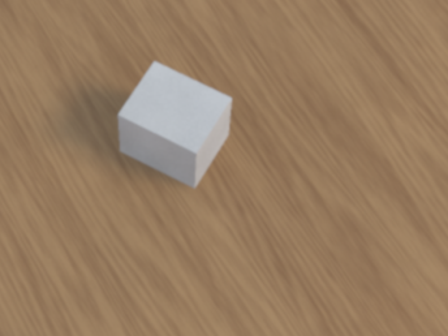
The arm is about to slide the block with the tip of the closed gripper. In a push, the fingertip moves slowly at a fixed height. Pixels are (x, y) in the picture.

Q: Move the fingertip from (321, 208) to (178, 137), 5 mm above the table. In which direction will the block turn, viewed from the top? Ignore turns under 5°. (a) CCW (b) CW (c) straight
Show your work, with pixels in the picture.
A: In the picture, it goes mostly left.
The center of mass is at (174, 125). Projected to the push's height, it's at (174, 136).
The push's line passes through the center of mass.
Pushing left, through the center of mass, slides it with almost no turn.
Answer: c
